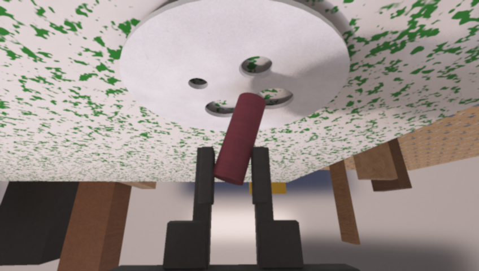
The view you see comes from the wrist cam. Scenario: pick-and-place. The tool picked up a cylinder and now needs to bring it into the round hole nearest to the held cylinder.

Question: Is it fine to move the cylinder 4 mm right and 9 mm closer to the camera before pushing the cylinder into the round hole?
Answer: No. Tilt the cylinder's back end 17.2° right and 3.4° farther from the camera, pivoting on its tip. Then make that move, and push it straight in.
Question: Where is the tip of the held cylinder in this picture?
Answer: (252, 100)
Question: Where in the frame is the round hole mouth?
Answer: (256, 68)
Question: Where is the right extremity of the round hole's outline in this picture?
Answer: (272, 67)
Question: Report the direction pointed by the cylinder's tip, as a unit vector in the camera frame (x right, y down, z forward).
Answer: [0.30, -0.88, 0.36]
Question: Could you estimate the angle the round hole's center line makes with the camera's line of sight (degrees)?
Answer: 52.6
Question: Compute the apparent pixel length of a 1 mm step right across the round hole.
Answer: 1.7
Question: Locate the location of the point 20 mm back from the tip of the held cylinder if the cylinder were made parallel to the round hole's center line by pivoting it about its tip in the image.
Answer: (253, 131)
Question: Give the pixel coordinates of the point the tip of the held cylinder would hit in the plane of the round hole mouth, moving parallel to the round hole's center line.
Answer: (251, 77)
